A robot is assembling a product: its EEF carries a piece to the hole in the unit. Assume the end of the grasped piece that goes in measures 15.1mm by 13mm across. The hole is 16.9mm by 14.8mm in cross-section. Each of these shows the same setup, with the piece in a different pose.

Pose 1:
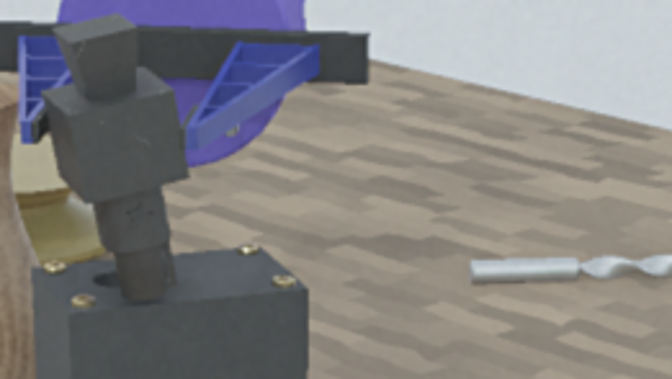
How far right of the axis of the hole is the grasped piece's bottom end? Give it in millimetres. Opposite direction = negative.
+7.0

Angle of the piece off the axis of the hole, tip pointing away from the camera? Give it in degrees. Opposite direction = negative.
+2

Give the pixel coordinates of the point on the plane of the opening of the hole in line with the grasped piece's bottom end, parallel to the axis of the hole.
(146, 302)

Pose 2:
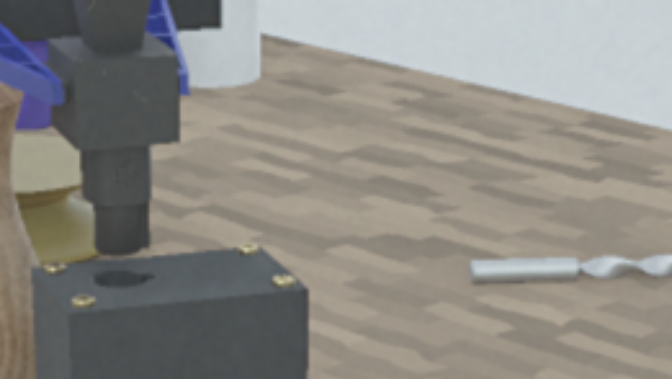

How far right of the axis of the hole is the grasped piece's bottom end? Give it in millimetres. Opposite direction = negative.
0.0

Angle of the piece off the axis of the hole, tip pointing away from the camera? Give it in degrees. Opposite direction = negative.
0

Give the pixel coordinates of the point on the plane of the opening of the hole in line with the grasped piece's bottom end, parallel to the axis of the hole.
(119, 278)

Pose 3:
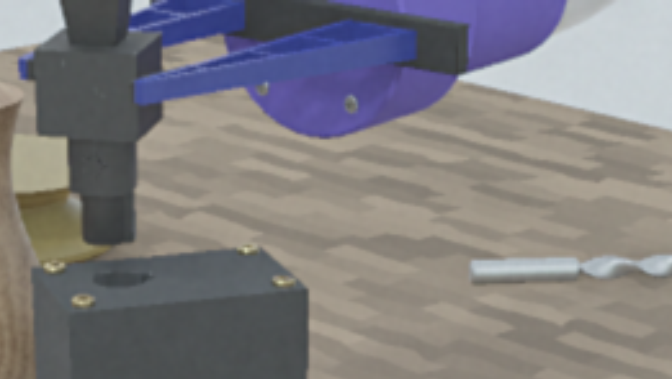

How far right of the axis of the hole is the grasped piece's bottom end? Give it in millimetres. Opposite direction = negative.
-3.6

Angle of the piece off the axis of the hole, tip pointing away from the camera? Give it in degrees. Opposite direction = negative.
0

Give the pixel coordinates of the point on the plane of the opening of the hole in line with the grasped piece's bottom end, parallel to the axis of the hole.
(106, 263)

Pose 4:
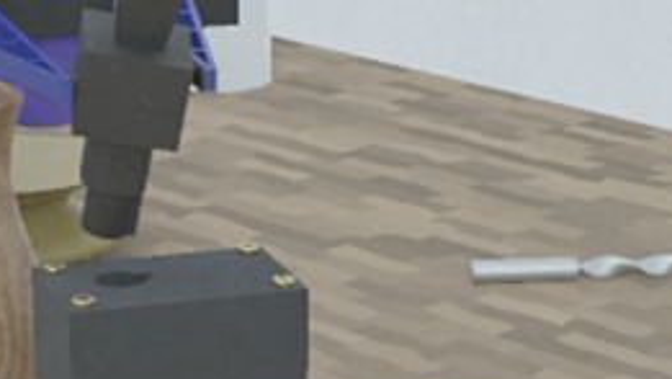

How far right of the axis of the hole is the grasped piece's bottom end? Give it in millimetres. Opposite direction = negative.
-3.8

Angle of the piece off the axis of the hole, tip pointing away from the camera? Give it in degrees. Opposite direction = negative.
+10

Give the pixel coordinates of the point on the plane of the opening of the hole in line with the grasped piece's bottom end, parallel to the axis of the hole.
(105, 280)

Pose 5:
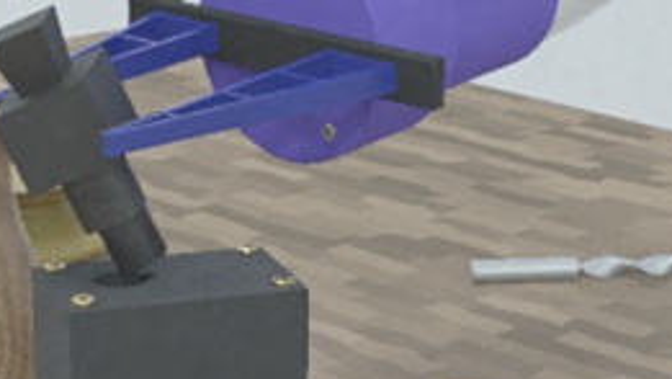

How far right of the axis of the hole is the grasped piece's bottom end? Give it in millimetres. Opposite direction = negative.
+5.9

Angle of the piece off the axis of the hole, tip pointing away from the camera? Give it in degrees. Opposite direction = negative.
0

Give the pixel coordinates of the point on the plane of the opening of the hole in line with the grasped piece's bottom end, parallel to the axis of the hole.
(140, 277)

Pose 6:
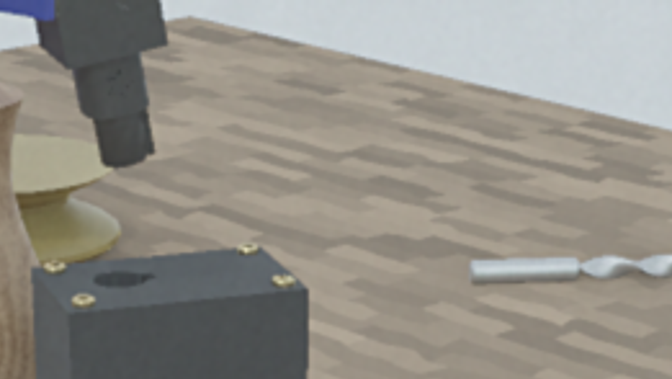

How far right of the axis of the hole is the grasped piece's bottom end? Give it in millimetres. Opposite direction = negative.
+2.4

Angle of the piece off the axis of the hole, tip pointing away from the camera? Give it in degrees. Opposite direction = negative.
+3

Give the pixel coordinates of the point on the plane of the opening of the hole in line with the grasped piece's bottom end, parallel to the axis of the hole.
(127, 267)

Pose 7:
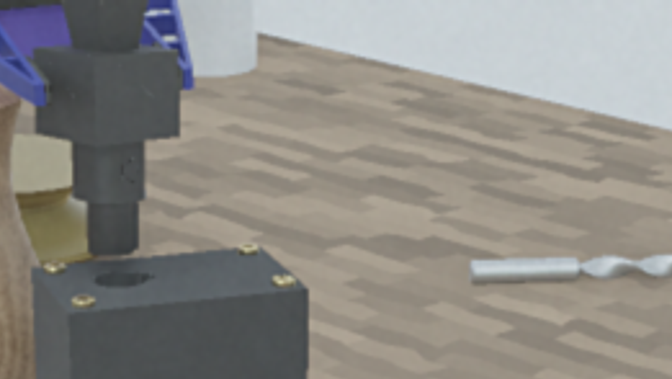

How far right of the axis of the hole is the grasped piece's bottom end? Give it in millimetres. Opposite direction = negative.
-2.1

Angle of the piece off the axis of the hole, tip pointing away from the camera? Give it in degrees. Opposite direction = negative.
-6

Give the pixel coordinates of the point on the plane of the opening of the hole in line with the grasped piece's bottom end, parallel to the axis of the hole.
(111, 270)

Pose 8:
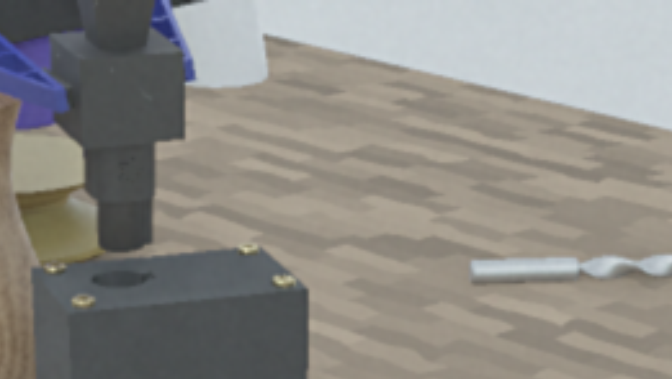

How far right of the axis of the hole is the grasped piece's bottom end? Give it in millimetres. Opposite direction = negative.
+0.9

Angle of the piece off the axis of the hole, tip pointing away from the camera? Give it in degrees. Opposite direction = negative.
+2

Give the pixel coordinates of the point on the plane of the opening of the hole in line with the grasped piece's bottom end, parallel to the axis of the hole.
(122, 281)
